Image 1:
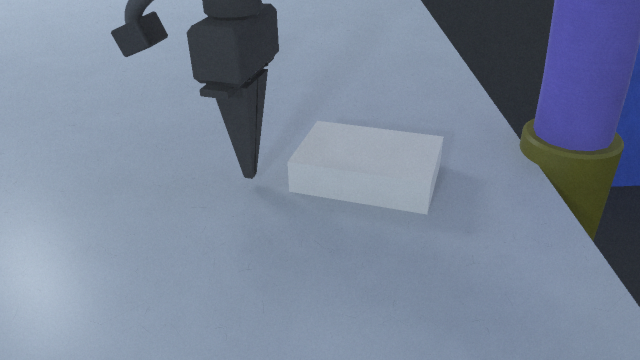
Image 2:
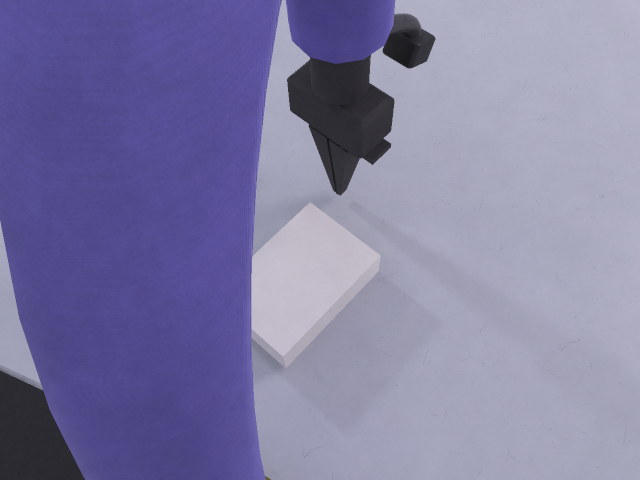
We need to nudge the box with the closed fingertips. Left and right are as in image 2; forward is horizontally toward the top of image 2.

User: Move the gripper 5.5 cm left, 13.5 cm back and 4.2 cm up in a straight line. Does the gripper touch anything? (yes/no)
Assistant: yes
